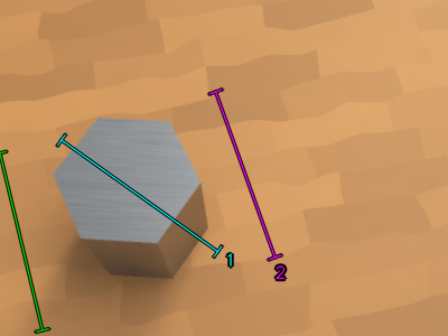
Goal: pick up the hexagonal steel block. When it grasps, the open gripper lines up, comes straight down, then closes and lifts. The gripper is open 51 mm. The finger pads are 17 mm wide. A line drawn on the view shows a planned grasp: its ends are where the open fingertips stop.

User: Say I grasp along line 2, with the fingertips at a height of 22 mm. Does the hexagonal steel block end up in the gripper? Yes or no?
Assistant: No
